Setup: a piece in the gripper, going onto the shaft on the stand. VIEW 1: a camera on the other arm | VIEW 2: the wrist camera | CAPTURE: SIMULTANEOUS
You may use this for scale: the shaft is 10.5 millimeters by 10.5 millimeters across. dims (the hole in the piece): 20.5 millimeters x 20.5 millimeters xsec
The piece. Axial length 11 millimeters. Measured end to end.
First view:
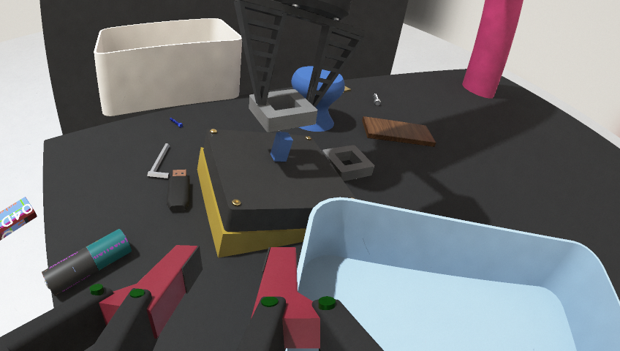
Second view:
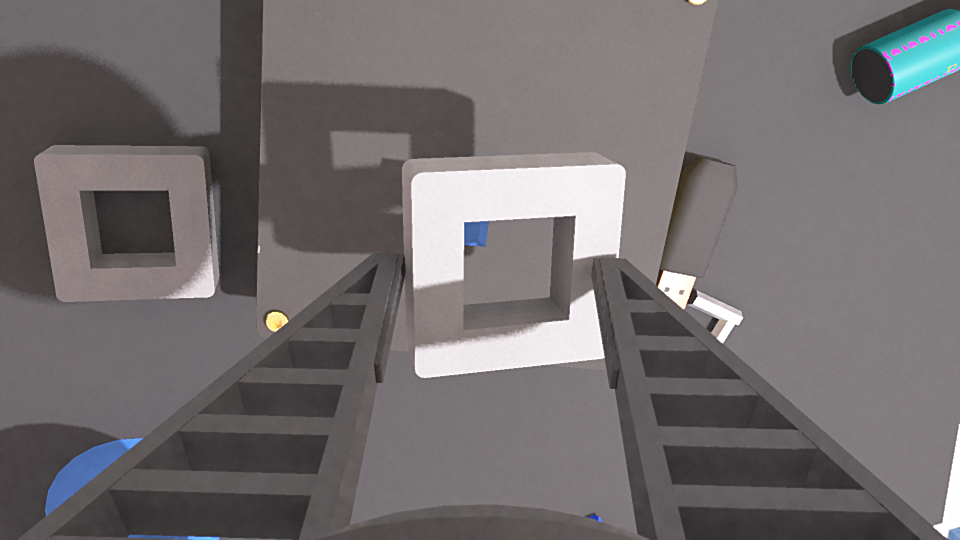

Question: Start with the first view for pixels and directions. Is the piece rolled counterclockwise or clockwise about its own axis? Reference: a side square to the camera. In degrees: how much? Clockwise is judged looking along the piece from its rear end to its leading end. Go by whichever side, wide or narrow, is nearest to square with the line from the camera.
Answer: 26° counterclockwise

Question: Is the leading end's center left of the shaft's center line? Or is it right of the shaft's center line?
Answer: left

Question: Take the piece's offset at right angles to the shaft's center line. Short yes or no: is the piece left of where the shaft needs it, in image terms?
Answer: Yes

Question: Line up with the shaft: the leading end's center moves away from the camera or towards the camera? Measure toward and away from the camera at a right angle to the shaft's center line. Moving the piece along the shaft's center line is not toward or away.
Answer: away

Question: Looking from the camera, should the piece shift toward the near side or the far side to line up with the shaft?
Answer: Far side

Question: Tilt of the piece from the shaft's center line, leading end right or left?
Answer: right

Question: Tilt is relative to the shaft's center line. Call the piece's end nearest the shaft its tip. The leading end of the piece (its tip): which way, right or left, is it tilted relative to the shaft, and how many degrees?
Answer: Right, 10°

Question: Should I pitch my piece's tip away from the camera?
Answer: No.

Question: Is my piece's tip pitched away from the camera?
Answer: Yes.

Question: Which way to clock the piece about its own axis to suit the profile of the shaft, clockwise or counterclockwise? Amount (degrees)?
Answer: 6° clockwise

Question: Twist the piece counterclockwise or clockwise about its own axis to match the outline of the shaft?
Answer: clockwise
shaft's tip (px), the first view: (285, 134)
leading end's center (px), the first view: (281, 115)
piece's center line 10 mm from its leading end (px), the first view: (282, 103)
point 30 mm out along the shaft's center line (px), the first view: (296, 99)
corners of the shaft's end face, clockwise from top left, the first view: (280, 131), (287, 132), (290, 136), (282, 136)
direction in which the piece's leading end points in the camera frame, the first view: [-0.11, 0.78, 0.61]
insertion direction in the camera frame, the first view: [-0.30, 0.80, 0.52]
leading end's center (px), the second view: (502, 253)
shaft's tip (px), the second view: (464, 223)
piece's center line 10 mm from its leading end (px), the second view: (516, 270)
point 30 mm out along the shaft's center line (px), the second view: (467, 272)
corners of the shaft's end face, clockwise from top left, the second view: (450, 207), (482, 210), (478, 240), (447, 236)
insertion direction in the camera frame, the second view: [-0.04, -0.34, 0.94]
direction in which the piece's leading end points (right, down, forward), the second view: [-0.24, -0.35, 0.91]
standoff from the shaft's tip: 14.7 mm
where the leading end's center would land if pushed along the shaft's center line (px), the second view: (497, 231)
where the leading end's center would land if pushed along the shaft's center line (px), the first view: (276, 133)
